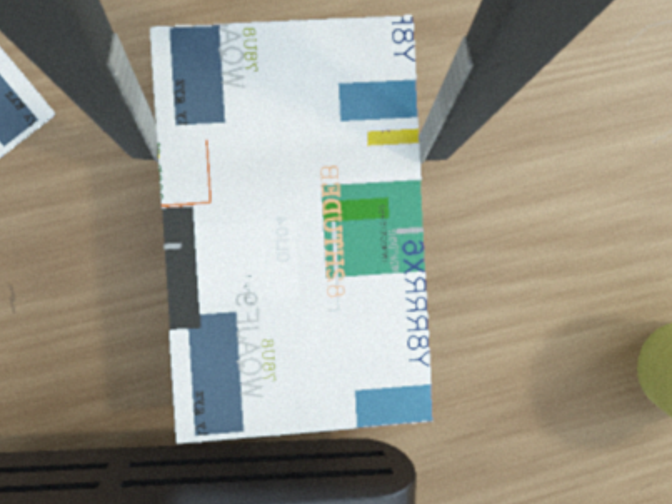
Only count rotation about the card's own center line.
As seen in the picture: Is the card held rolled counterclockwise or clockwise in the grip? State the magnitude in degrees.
Counterclockwise, 3°

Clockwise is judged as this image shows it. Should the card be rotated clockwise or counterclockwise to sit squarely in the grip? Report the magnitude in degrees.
Clockwise, 3°

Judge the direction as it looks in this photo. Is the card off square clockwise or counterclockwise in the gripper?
Counterclockwise

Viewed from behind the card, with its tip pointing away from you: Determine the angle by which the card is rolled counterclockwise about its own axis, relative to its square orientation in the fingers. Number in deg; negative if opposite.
3
